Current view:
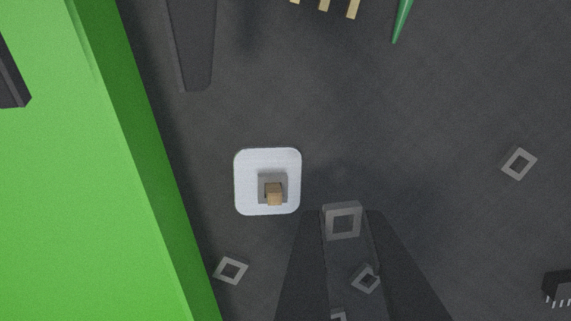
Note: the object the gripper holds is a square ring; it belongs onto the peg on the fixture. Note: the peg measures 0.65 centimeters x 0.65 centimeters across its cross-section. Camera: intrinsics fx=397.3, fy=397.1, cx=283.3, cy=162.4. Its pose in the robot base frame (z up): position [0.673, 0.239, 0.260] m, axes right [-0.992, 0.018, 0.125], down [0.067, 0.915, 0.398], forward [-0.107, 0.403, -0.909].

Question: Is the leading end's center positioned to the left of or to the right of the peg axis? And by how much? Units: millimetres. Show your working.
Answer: Leading end at (339, 216), peg at (275, 200)
Gap along the axis ≈ 27.4 mm
Pushed straight on, it lands at (324, 185)
Its miss has a component of 51.0 px right
Scale that way ≈ 2.2 px/mm
Offset = 51.0 / 2.2 = 23.2 mm
Final answer: 23.2 mm right
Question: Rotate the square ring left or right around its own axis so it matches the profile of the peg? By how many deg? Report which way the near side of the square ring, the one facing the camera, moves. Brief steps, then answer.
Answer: Across its leading end, its midline runs from (321, 219) to (356, 214)
Matched to the peg, that would run from (321, 218) to (356, 215)
So it's rolled about 2° left
Final answer: 2° right
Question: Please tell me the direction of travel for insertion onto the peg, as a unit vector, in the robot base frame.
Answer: [0.00, 0.00, -1.00]
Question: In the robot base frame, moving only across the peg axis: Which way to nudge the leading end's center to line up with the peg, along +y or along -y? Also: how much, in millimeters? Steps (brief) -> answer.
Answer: Move right ≈ -23.2 mm, along [-0.96, -0.29, 0.00]
Move to the far side ≈ -0.8 mm, along [-0.29, 0.96, 0.00]
y: -23.2 × -0.29 + -0.8 × 0.96 = 6.0 mm
Final answer: 6.0 mm +y
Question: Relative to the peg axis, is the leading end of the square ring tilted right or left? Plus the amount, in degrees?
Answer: 4° left
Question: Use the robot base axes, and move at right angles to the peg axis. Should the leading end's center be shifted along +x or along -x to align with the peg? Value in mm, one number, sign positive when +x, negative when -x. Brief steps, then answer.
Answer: Move right ≈ -23.2 mm, along [-0.96, -0.29, 0.00]
Move to the far side ≈ -0.8 mm, along [-0.29, 0.96, 0.00]
x: -23.2 × -0.96 + -0.8 × -0.29 = 22.5 mm
Final answer: 22.5
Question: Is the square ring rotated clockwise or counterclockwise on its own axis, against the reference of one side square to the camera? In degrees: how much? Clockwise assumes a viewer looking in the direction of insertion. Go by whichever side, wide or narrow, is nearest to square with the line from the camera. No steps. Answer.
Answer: 28° clockwise
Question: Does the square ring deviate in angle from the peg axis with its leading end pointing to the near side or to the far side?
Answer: near side
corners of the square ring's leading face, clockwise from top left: (322, 203), (358, 199), (354, 229), (320, 234)
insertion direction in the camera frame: [-0.12, -0.40, 0.91]
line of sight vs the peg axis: 30°
